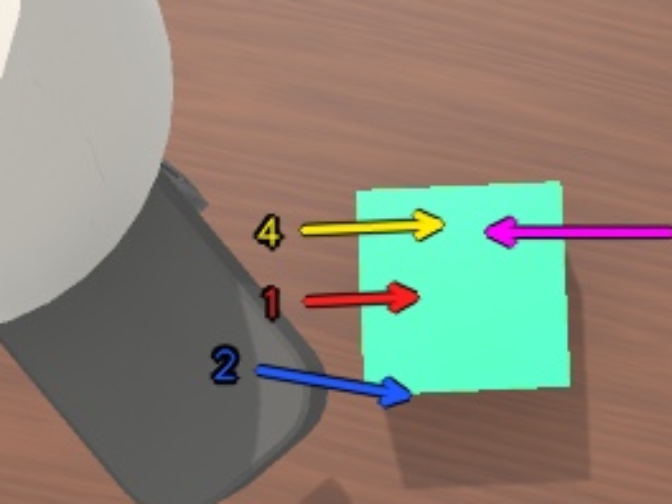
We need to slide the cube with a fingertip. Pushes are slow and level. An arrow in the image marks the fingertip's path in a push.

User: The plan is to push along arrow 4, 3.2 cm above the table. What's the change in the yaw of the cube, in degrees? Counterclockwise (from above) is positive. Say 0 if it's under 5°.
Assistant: -31
